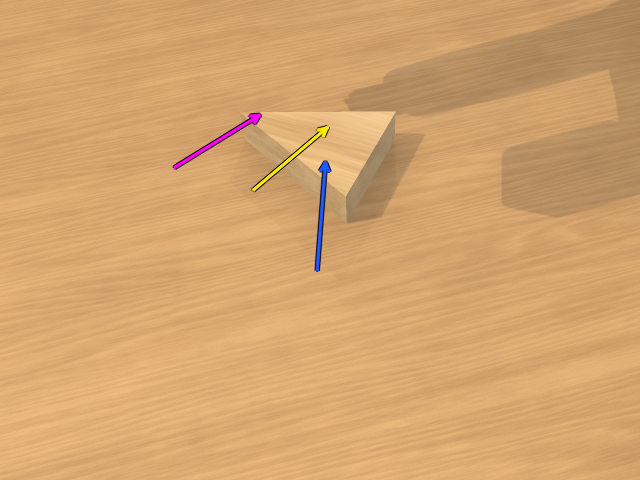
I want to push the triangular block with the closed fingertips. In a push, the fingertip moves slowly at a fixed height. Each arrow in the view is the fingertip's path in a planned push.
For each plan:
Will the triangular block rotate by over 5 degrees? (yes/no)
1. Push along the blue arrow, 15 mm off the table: yes
